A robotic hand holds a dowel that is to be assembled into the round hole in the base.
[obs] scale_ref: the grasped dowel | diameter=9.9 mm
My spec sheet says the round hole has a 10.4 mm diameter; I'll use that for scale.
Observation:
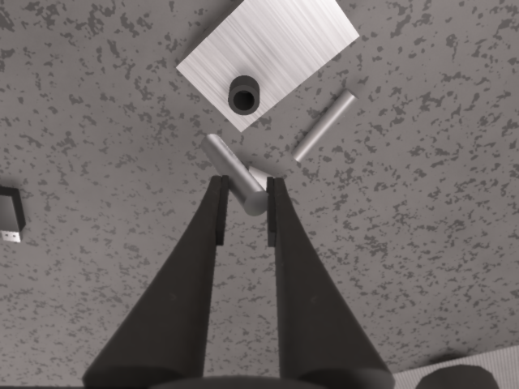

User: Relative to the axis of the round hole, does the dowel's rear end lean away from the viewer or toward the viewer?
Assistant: toward
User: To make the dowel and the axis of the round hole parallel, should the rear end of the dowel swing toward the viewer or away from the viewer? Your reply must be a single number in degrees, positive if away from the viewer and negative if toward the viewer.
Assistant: 8
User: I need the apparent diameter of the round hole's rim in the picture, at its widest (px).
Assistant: 21
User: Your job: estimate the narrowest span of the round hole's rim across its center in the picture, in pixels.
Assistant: 20
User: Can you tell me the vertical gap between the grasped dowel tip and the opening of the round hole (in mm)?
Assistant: 25.9
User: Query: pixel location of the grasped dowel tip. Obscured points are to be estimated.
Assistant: (211, 144)
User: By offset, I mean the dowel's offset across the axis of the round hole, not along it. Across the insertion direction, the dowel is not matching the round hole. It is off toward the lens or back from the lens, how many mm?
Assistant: Back from the lens, 12.1 mm.
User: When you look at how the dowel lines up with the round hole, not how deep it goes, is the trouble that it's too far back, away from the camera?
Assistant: Yes
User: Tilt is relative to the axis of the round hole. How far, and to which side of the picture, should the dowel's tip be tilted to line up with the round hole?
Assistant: 22° to the right
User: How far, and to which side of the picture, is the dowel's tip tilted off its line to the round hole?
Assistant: 22° to the left
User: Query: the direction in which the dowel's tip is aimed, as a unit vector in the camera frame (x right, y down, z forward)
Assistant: [-0.40, -0.47, 0.78]
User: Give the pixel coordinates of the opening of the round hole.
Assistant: (243, 100)
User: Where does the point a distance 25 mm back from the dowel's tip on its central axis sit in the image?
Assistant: (230, 168)
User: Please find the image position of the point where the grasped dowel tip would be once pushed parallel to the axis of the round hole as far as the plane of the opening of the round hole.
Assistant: (216, 119)
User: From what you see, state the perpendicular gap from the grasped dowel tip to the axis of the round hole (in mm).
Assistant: 17.1
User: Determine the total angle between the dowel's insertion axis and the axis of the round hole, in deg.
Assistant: 23
